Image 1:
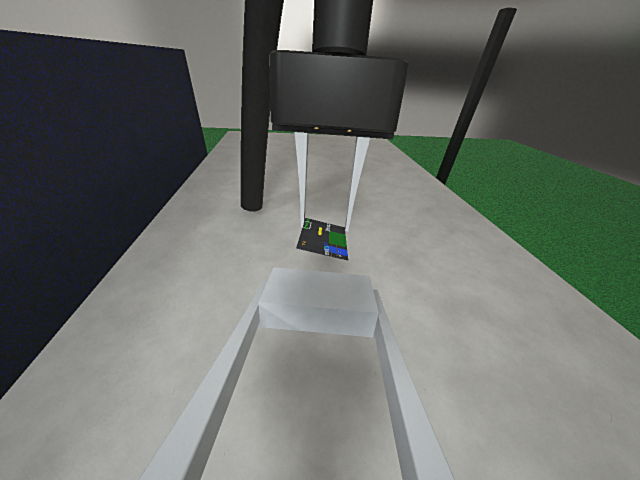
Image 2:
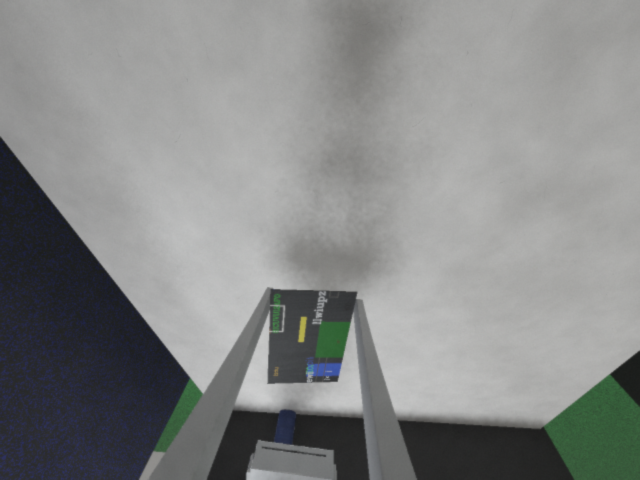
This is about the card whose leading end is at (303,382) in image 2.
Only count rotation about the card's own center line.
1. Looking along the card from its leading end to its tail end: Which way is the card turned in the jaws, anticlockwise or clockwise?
clockwise

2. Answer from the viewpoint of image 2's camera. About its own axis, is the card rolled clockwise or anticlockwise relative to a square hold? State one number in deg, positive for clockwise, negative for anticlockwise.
-10

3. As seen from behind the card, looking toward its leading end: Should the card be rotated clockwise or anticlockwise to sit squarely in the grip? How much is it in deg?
10 degrees clockwise

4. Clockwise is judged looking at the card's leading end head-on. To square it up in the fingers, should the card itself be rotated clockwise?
no
